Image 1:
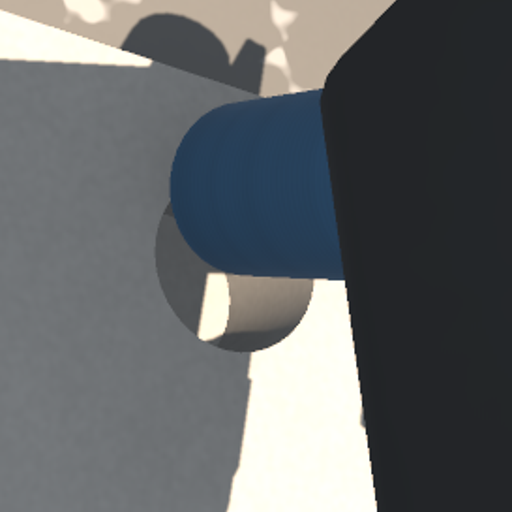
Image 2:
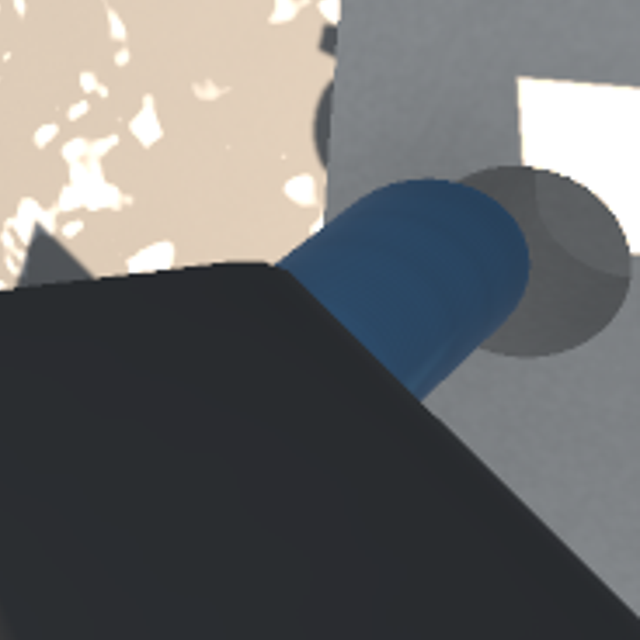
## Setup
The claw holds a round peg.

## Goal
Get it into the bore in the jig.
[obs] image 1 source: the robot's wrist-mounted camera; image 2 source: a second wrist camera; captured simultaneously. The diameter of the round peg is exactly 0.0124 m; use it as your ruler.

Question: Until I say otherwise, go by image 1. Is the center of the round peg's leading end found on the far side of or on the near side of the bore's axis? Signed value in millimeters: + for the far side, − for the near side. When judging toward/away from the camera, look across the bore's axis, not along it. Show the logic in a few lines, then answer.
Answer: Image 1: tip at (246, 188), bore at (236, 260)
Image 2: tip at (418, 268), bore at (513, 264)
Let g be the gap along the axis, d the offset away from image 1's camera, and s the offset downward in image 1
s ≈ -4.4 mm
In image 1 it looks 2.6 mm out along the axis: 0.53 g + 0.85 d + 0.03 s = 2.6
In image 2 it looks 4.0 mm out along the axis: 0.61 g - 0.13 d - 0.78 s = 4.0
Solving: g = 1.4 mm, d = 2.3 mm
Final answer: 2.3
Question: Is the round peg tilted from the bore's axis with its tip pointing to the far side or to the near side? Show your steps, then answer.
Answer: Tip at (246, 188)
10 mm back along its center line: (323, 184)
If it were straight, that would be at (322, 151)
The difference has a component of 10.1 px to the near side
At about 12.39 px/mm, that's 10.1 / 12.39 = 0.8 mm
Its tail end leans asin(0.8 / 10) = 5° that way, so its tip points to the far side
Final answer: far side
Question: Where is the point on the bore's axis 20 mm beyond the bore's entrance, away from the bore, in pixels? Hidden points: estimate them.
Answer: (401, 194)
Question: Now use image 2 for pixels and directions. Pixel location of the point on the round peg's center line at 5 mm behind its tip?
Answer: (384, 298)
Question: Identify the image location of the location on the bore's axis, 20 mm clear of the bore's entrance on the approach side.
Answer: (292, 398)
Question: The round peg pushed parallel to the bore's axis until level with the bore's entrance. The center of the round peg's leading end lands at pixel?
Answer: (433, 260)
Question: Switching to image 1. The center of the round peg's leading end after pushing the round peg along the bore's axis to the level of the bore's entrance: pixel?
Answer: (236, 193)
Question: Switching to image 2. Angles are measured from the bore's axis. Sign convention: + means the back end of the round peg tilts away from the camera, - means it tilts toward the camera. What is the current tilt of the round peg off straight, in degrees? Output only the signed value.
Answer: -11
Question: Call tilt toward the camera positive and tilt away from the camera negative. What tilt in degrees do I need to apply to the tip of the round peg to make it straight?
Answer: +11°
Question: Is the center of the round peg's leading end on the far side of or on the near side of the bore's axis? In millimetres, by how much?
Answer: far side, 4.0 mm
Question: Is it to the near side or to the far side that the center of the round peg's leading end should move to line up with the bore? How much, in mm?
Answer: near side, 4.0 mm
